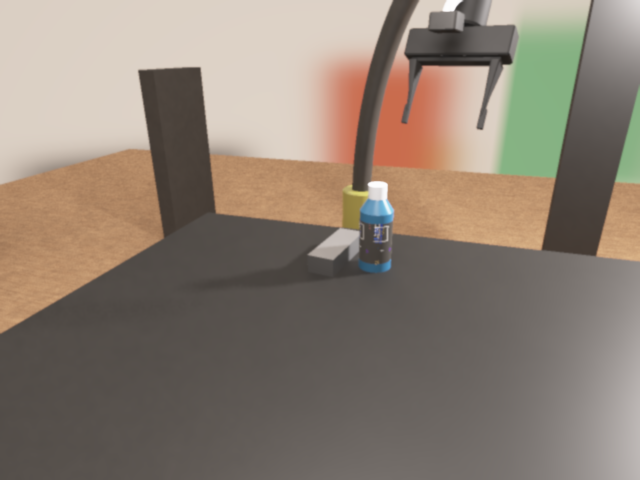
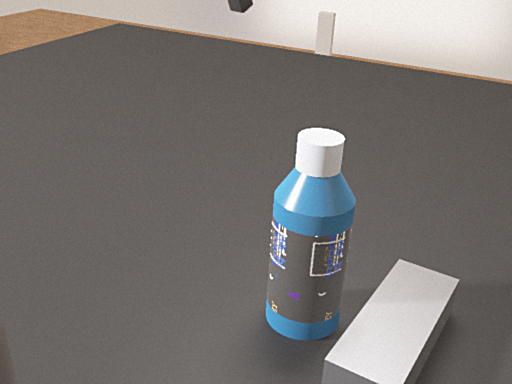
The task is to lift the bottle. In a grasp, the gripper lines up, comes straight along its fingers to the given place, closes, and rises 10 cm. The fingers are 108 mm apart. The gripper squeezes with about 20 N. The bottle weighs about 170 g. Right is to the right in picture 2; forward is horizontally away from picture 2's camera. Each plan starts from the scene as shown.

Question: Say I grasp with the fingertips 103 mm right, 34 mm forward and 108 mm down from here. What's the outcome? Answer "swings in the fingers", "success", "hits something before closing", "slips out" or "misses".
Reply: success

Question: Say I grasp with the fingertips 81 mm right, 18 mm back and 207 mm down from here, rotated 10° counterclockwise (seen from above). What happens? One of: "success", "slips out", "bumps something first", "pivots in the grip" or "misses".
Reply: bumps something first

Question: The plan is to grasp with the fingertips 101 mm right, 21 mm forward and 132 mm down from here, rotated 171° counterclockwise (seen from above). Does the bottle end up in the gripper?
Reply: Yes.

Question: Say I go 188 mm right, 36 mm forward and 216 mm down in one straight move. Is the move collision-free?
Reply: No

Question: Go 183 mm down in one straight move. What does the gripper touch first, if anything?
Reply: Nothing

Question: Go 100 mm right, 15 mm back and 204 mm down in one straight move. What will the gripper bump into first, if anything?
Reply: The solid steel bar
